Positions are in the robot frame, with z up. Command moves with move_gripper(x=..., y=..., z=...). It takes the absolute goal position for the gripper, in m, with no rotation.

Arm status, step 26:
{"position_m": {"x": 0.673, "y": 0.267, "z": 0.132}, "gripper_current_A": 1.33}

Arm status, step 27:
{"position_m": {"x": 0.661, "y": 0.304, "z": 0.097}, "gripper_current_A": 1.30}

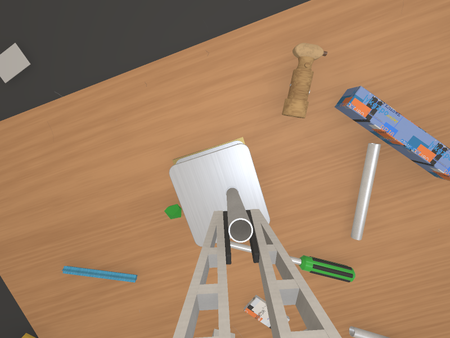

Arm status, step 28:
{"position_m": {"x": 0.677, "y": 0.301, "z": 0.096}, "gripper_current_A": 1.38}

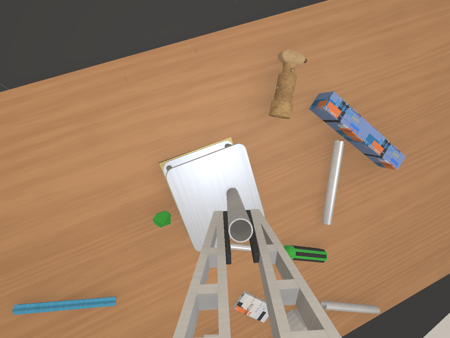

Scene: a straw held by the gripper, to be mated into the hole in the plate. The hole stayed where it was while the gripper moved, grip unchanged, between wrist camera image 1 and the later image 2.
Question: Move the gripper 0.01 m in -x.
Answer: move_gripper(x=0.667, y=0.301, z=0.096)
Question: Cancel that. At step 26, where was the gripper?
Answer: {"x": 0.673, "y": 0.267, "z": 0.132}
